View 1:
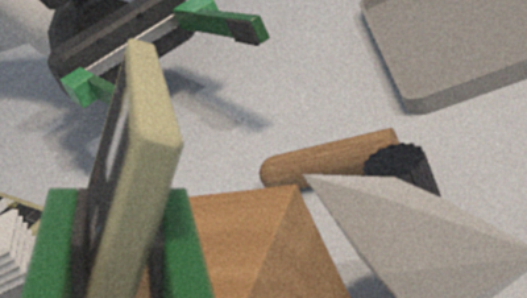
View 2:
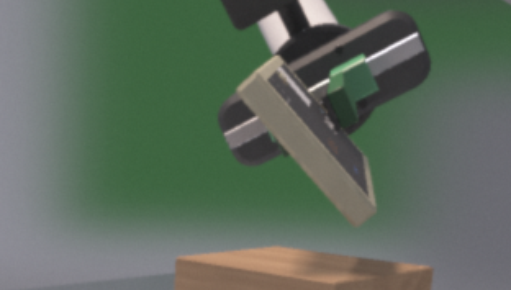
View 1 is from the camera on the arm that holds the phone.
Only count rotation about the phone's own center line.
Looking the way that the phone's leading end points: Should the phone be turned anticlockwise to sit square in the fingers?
yes
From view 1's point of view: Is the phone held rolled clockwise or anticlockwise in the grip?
clockwise
